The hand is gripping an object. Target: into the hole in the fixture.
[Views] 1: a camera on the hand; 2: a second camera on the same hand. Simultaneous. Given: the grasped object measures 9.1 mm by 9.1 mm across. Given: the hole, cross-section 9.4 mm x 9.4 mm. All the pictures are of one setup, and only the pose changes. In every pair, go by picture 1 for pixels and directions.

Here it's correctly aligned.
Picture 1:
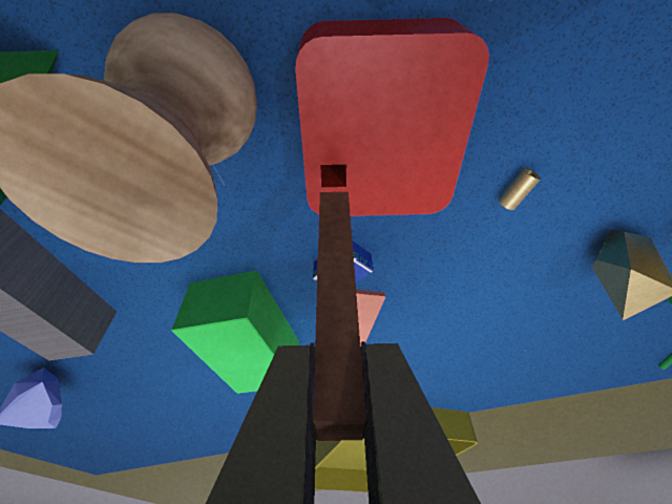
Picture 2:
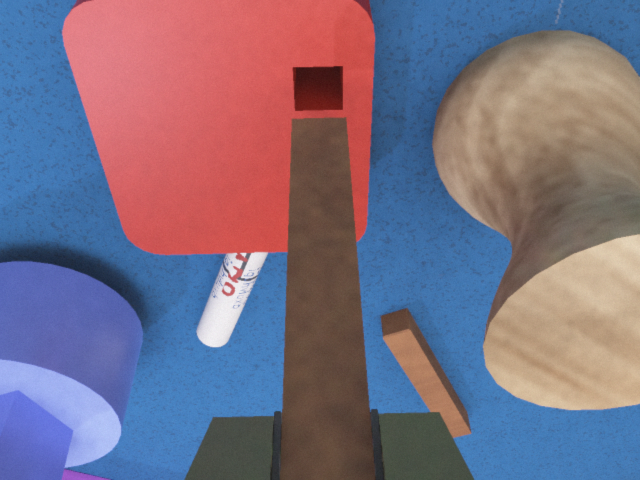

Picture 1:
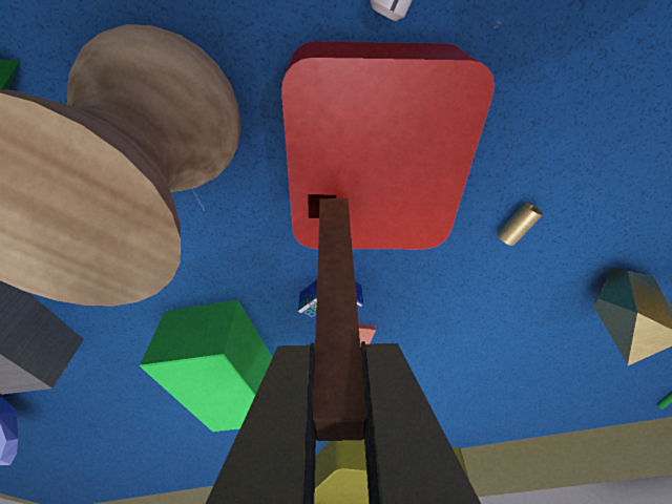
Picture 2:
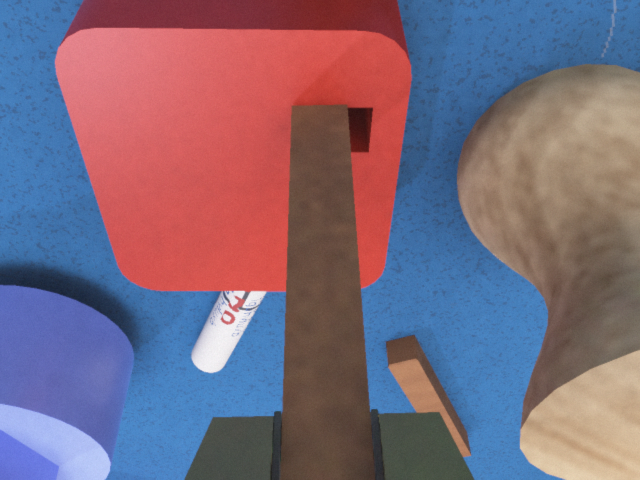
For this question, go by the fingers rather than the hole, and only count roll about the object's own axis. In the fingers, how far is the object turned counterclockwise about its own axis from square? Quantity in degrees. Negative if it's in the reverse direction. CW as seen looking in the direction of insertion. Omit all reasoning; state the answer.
0

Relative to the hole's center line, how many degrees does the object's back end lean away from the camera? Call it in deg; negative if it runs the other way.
0

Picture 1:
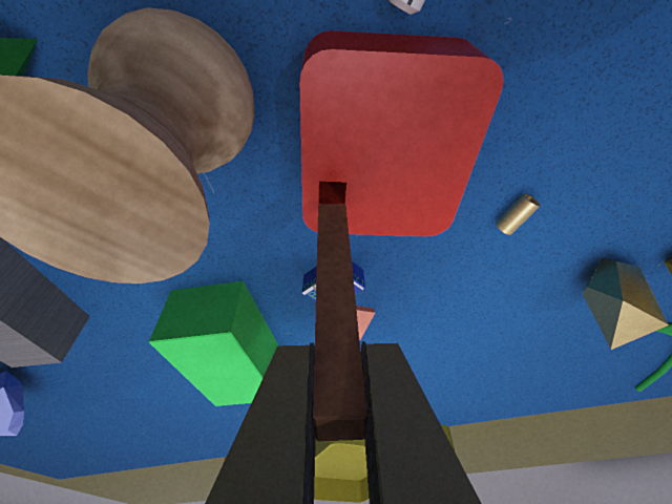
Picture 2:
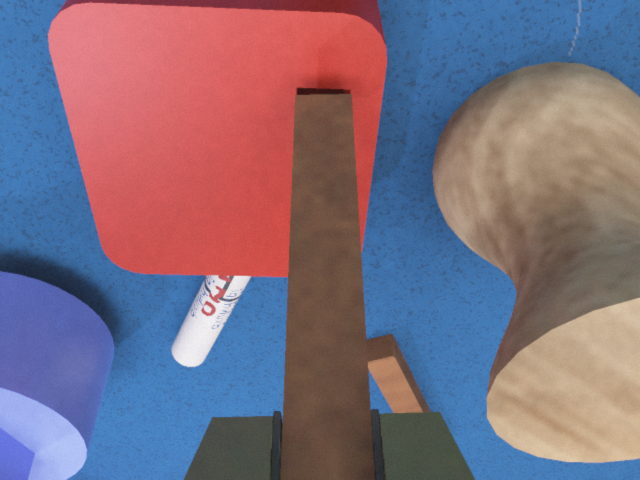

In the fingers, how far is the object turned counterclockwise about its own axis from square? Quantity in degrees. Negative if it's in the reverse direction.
0

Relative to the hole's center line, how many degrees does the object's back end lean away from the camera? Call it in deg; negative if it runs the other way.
-5
